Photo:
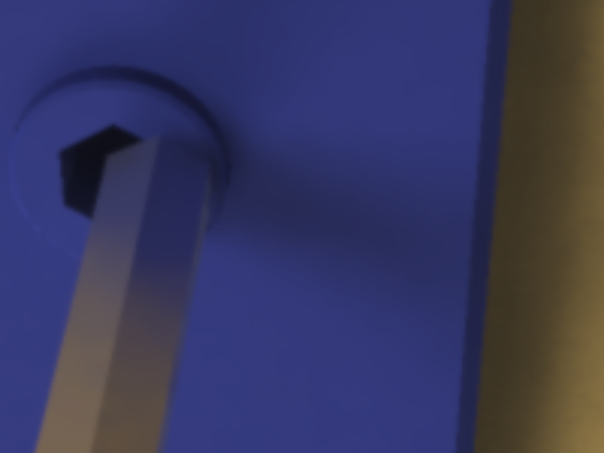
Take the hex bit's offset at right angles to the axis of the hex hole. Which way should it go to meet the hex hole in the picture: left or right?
Left

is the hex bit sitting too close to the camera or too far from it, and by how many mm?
too close to the camera, 0.8 mm

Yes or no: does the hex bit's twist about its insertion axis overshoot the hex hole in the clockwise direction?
Yes

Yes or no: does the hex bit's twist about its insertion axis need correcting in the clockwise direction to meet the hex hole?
No

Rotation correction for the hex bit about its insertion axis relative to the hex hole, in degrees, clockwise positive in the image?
-3.8
